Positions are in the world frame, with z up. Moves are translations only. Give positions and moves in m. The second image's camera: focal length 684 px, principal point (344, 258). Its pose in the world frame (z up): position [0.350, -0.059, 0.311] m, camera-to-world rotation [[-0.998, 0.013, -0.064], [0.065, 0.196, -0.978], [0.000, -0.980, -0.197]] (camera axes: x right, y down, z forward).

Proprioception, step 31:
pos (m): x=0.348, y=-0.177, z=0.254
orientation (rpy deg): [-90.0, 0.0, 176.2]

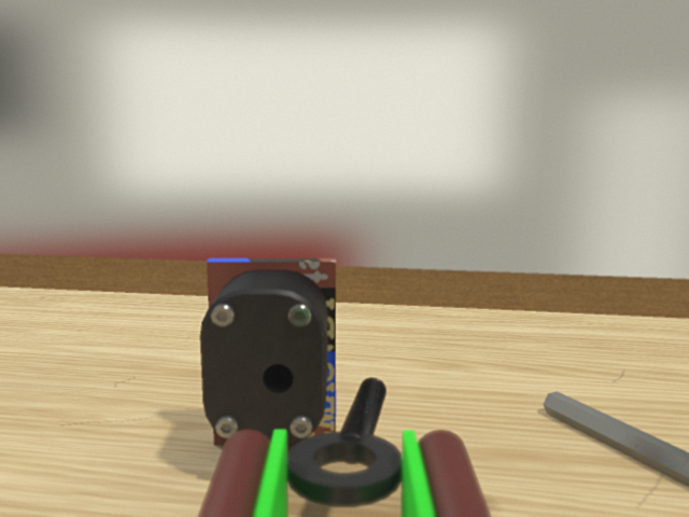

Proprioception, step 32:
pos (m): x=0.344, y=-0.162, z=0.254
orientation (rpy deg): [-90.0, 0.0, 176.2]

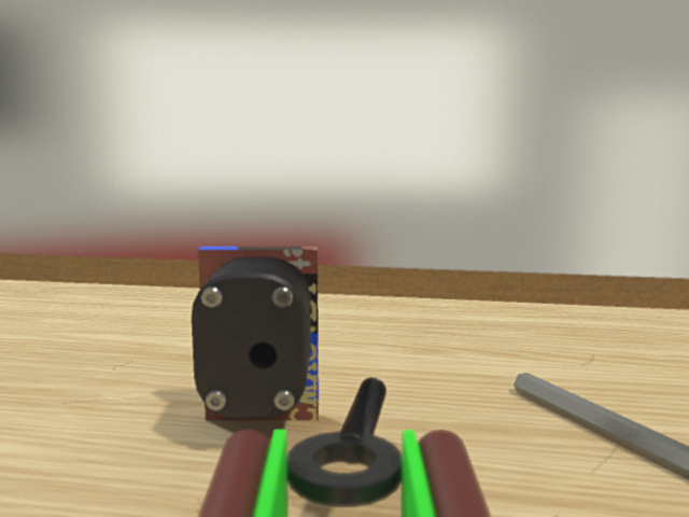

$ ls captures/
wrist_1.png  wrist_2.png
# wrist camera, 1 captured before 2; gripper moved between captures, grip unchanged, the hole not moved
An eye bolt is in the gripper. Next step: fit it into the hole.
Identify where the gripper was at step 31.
x=0.348, y=-0.177, z=0.254
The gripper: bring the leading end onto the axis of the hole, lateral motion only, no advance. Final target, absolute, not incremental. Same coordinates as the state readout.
x=0.370, y=-0.164, z=0.255
